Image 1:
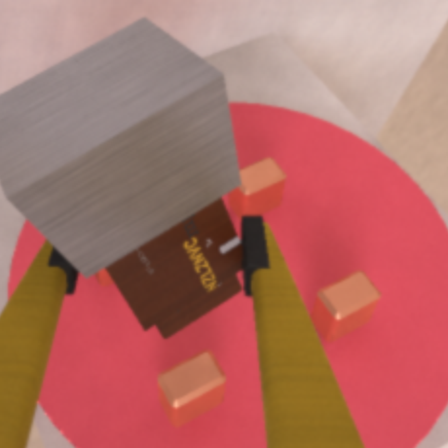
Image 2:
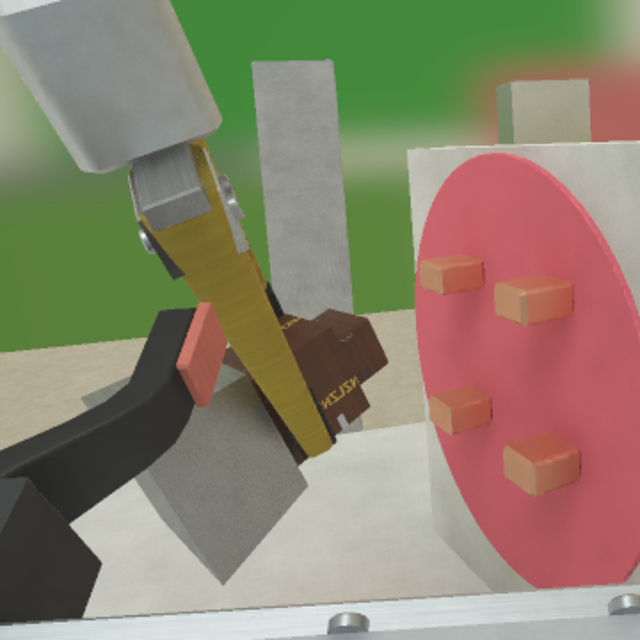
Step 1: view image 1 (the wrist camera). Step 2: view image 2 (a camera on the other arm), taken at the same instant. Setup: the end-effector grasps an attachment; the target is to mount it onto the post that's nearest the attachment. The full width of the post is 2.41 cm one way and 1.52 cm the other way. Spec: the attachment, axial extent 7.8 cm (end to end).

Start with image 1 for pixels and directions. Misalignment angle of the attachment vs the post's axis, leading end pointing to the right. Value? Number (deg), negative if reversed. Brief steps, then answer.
Leading end at (191, 296)
50 mm back along its center line: (130, 178)
If it were straight, that would be at (192, 202)
The difference has a component of 64.6 px to the left
At about 3.79 px/mm, that's 64.6 / 3.79 = 17.0 mm
Its tail end leans asin(17.0 / 50) = 20° that way, so its leading end points to the right
So: 20
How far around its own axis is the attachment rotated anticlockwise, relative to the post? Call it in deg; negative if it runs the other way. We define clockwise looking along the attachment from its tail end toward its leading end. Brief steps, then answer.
Across its leading end, its midline runs from (152, 321) to (230, 272)
Matched to the post, that would run from (153, 321) to (229, 272)
So it's rolled about 1° clockwise
So: -1
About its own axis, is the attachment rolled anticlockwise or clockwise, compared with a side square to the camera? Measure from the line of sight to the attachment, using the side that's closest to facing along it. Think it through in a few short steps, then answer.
Across its leading end, its midline runs from (152, 321) to (230, 272)
Square to the camera, that would run from (151, 318) to (231, 274)
So it's rolled about 5° anticlockwise
So: Anticlockwise
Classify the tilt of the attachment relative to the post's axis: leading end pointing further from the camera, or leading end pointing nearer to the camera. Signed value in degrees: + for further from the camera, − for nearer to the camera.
-14
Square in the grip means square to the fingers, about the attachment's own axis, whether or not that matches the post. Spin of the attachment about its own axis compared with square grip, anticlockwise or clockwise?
Anticlockwise
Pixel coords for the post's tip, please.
(191, 375)
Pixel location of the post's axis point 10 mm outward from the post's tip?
(191, 365)
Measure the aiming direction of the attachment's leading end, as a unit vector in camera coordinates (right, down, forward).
[0.33, 0.76, 0.56]
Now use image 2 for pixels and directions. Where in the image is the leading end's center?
(358, 335)
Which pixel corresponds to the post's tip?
(507, 304)
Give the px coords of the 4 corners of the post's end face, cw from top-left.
(493, 287), (519, 295), (520, 322), (495, 313)
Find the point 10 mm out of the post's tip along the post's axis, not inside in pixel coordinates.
(485, 308)
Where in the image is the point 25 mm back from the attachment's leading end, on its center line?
(300, 376)
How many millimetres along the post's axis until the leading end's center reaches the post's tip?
63.2 mm
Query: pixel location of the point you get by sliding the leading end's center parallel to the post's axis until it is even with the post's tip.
(507, 305)
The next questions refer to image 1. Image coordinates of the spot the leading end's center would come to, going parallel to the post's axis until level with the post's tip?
(191, 375)
